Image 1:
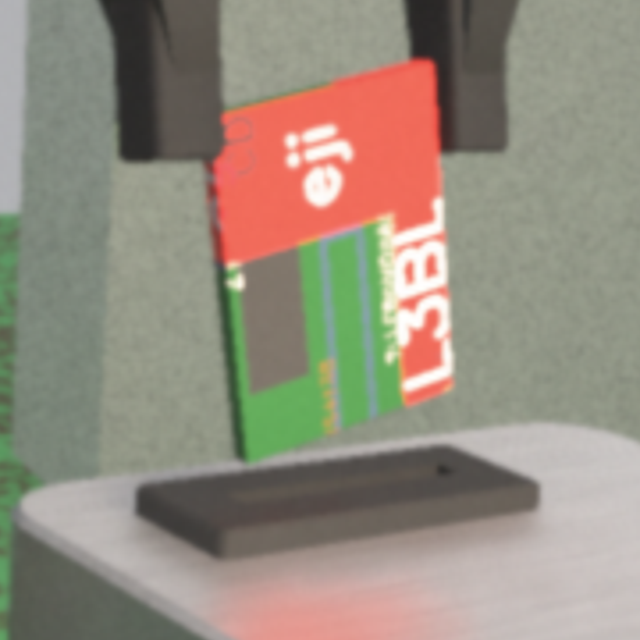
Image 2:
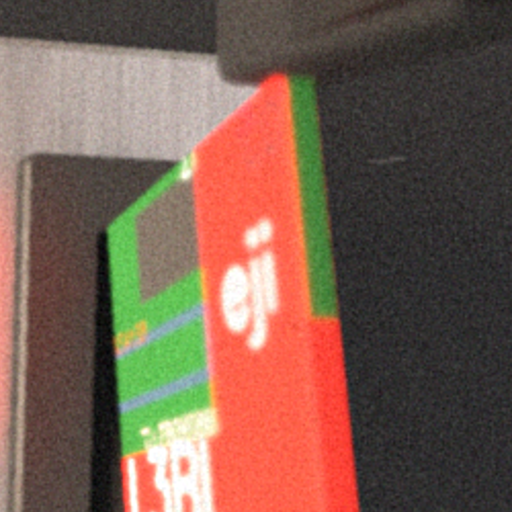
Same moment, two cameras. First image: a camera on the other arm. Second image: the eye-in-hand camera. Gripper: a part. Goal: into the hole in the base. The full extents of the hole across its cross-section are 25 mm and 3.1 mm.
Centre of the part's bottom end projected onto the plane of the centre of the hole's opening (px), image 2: (105, 372)
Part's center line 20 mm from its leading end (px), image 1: (329, 219)
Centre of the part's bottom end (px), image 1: (346, 423)

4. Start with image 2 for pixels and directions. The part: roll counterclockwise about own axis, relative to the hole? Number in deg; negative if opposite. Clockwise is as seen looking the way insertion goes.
2
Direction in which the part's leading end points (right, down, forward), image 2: [-0.21, 0.20, 0.96]
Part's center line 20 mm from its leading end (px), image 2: (230, 330)
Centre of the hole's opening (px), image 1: (345, 483)

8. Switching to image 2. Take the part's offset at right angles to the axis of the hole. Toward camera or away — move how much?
1 mm away from the camera.

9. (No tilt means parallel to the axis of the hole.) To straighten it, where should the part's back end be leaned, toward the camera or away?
It should be leaned away from the camera.
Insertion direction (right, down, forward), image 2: [-0.24, 0.00, 0.97]
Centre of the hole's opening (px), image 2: (110, 382)
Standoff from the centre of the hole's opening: 6 mm
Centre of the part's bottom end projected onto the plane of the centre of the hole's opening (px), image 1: (341, 485)
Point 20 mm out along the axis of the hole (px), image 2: (208, 402)
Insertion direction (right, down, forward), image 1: [-0.09, 0.96, 0.25]

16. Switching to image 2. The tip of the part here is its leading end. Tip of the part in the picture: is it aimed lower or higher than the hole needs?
lower

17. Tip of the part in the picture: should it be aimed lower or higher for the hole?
higher
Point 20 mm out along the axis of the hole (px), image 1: (361, 275)
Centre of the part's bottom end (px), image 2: (130, 377)
